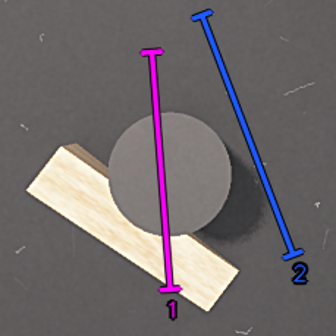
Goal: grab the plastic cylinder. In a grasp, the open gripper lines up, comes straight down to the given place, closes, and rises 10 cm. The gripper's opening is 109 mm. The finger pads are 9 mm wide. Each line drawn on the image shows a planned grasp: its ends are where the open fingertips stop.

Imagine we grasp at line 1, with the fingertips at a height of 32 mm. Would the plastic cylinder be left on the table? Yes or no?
No
